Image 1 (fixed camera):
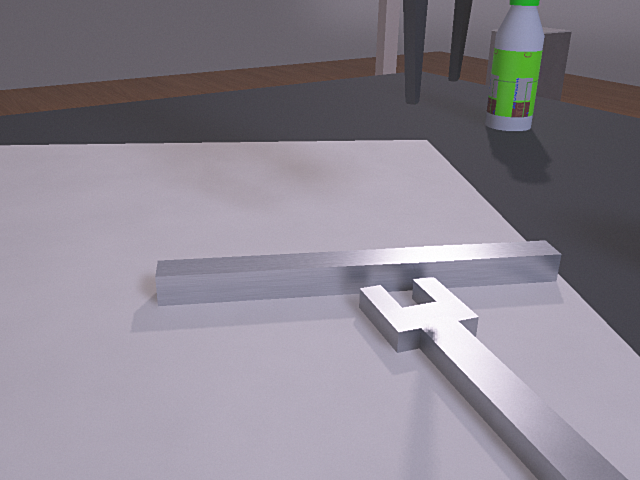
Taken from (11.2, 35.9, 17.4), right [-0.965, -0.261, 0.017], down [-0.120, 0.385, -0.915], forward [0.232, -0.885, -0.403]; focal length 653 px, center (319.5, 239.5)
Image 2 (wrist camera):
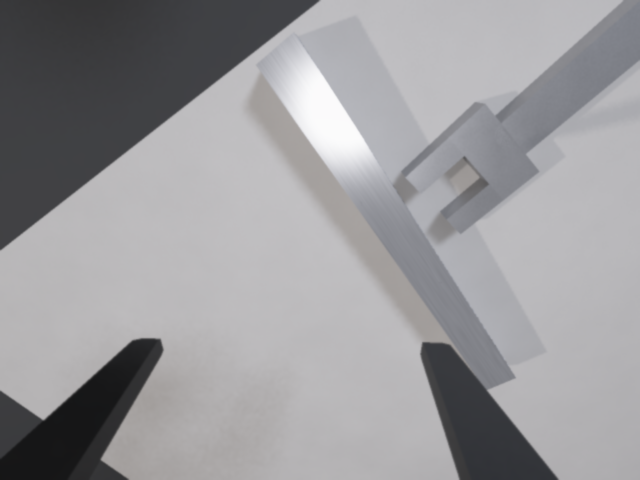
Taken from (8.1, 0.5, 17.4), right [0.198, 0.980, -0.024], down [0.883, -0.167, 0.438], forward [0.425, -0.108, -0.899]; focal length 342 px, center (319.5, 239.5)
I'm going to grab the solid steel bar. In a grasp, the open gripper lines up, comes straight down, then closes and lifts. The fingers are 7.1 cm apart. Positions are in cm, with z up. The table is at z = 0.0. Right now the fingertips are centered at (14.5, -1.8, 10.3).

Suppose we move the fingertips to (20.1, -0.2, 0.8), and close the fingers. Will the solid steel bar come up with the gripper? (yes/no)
no
